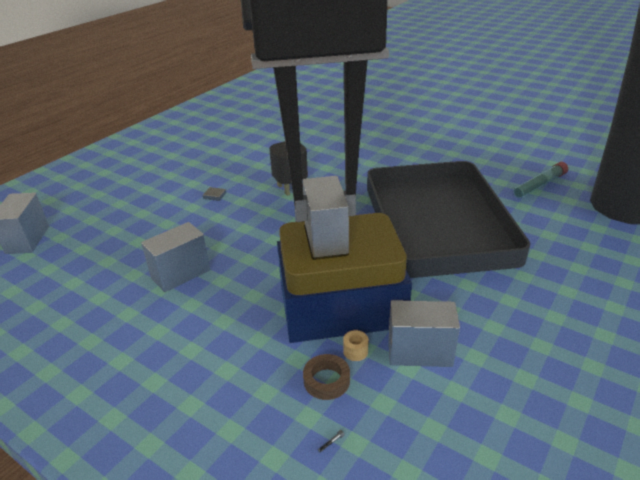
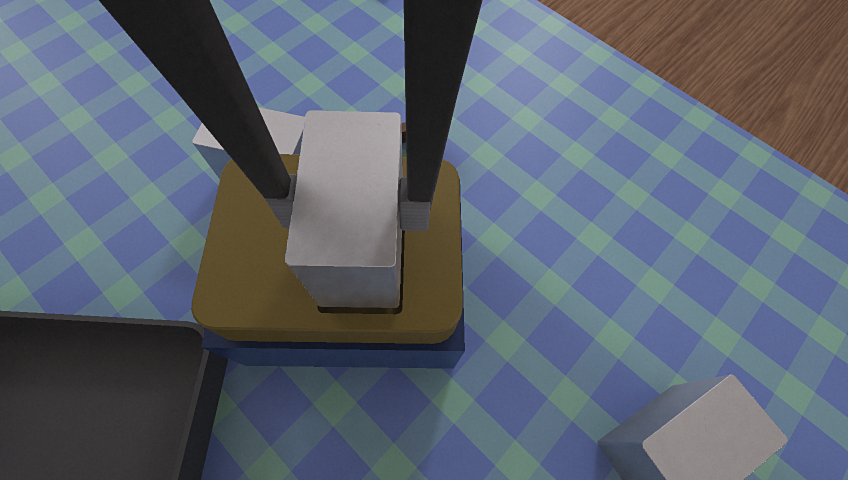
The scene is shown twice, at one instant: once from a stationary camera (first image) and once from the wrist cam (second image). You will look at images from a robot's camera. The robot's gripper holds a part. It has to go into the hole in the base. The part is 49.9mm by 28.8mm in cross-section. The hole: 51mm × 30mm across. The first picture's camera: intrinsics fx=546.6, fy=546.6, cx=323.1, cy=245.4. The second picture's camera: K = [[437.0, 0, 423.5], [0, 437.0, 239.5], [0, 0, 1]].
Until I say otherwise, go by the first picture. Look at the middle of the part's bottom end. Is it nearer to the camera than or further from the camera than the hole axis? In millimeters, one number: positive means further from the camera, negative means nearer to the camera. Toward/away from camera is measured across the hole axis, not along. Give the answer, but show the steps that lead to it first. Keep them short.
The first picture: lower end at (326, 237), hole at (325, 239)
The second picture: lower end at (362, 241), hole at (364, 246)
Let g be the gap along the axis, d the offset away from the first picture's camera, and s the offset to the right in the first picture
s ≈ 0.6 mm
In the first picture it looks 1.3 mm out along the axis: 0.81 g + 0.58 d = 1.3
In the second picture it looks 2.0 mm out along the axis: 0.4 g - 0.83 d + 0.38 s = 2.0
Solving: g = 2.3 mm, d = -1.0 mm
Answer: -1.0
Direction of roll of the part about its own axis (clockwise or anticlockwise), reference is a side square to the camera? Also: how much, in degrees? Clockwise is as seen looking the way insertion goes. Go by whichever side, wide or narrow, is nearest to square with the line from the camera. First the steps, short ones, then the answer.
Across its lower end, its midline runs from (308, 239) to (343, 235)
Square to the camera, that would run from (308, 238) to (343, 237)
So it's rolled about 8° anticlockwise
Answer: Anticlockwise, 8°
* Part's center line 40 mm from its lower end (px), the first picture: (324, 195)
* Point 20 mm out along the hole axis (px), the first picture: (324, 219)
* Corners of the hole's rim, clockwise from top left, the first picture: (303, 224), (338, 220), (349, 255), (311, 260)
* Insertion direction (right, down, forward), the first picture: [0.03, 0.80, 0.59]
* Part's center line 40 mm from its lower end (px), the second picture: (348, 187)
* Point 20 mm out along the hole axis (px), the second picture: (358, 223)
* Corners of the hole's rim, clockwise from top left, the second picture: (330, 187), (406, 188), (402, 314), (316, 313)
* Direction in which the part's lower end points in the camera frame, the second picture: [-0.03, 0.39, 0.92]
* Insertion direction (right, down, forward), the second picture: [-0.03, 0.41, 0.91]
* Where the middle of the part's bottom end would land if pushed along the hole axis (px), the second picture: (363, 244)
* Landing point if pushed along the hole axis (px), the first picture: (326, 240)
